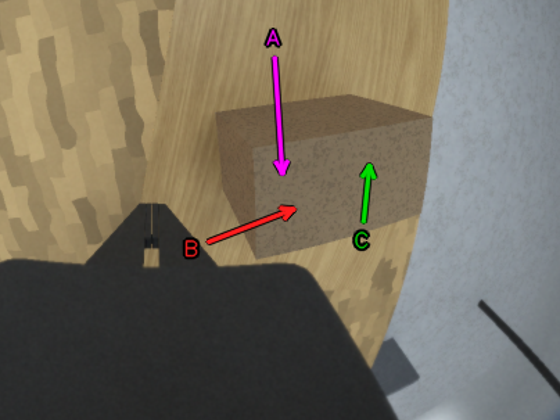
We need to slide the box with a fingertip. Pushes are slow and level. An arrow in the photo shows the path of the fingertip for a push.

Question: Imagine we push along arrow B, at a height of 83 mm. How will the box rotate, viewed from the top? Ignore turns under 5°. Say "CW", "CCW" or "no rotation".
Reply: no rotation
